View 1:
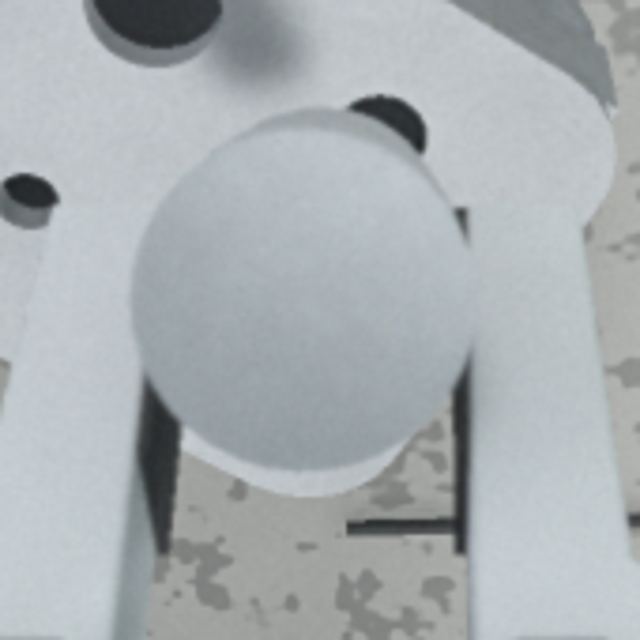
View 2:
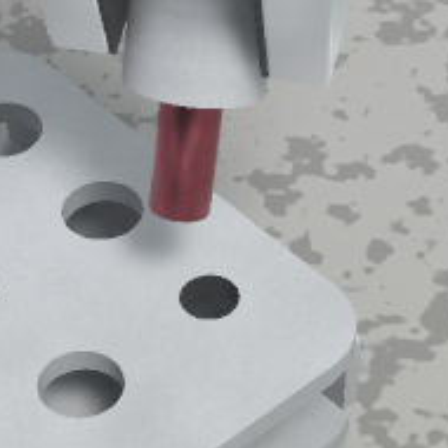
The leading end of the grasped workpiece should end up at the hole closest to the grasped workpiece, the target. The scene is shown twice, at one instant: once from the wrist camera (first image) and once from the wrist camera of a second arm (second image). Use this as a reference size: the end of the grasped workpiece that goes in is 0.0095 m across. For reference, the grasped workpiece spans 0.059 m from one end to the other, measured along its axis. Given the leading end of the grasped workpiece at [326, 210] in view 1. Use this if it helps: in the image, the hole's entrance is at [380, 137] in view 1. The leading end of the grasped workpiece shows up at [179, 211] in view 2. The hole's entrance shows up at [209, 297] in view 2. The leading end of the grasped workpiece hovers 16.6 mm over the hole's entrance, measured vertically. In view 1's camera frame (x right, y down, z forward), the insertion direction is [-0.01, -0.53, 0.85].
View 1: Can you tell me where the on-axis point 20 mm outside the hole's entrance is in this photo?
[377, 237]
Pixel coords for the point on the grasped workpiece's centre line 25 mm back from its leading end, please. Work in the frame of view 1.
[318, 241]
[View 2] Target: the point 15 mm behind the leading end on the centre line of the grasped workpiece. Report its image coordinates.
[190, 114]
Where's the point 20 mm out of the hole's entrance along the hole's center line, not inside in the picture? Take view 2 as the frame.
[208, 204]
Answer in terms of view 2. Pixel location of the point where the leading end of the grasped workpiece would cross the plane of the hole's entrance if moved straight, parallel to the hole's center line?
[181, 287]
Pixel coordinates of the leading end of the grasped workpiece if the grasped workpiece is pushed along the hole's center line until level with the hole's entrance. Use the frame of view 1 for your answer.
[333, 128]
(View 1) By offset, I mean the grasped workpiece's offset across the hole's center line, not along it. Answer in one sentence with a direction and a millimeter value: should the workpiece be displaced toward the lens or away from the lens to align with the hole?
It should be displaced 0.7 mm away from the lens.
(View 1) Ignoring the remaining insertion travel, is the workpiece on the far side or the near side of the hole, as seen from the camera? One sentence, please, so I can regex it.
It is on the near side.
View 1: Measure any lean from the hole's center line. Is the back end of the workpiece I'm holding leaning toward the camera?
Yes.
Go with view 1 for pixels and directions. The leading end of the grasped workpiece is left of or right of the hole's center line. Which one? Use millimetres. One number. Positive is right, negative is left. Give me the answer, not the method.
-4.9
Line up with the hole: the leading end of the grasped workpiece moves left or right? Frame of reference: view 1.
right
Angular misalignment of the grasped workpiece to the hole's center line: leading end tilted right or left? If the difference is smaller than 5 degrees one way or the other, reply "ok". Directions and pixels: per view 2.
left
